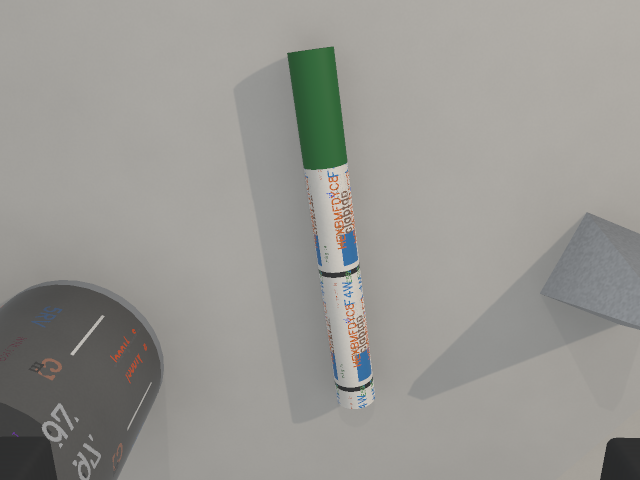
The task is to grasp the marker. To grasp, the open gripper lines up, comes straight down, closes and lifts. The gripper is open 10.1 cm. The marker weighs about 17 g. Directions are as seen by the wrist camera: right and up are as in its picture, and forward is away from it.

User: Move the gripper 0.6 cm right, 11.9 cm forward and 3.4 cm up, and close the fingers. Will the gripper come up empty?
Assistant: No.

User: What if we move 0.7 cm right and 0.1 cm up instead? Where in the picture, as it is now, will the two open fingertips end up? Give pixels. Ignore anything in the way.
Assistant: (97, 469) and (639, 471)

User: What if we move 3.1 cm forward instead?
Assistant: (116, 420) and (536, 421)

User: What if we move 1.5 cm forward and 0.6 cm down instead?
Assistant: (88, 473) and (566, 474)
